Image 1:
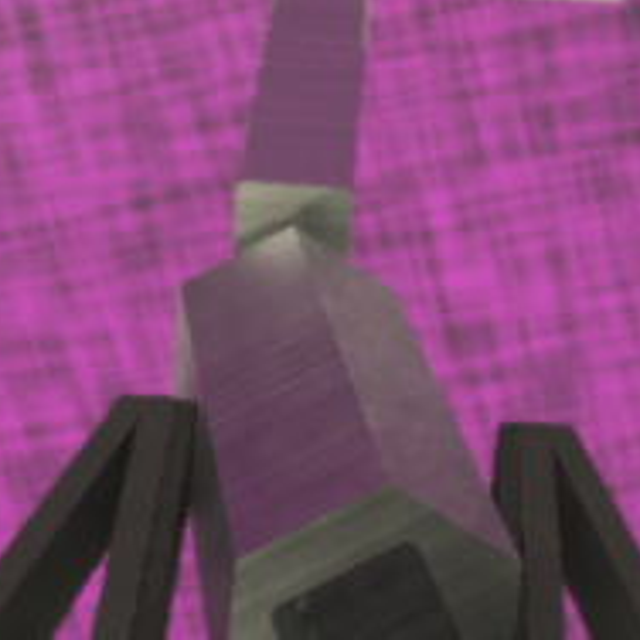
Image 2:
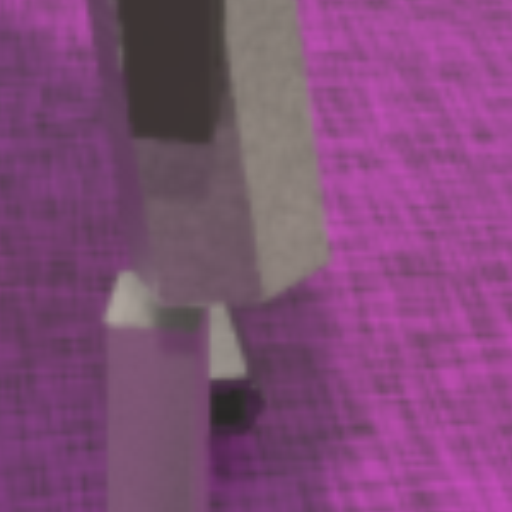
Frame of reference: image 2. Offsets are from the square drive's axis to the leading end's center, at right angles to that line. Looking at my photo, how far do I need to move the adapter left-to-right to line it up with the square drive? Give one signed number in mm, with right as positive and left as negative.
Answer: -7.1 mm
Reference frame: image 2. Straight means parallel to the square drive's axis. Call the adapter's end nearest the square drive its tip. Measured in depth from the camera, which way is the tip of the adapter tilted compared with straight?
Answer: Toward the camera
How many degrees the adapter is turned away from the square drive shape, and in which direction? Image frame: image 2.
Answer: 28° counterclockwise
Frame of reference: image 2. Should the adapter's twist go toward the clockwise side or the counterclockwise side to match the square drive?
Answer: clockwise
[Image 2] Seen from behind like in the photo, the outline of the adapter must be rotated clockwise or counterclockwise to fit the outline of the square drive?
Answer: clockwise
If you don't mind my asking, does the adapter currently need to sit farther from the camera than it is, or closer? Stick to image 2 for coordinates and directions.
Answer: farther
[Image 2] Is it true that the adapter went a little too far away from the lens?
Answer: No
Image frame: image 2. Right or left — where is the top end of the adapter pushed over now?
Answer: It is pushed over to the left.
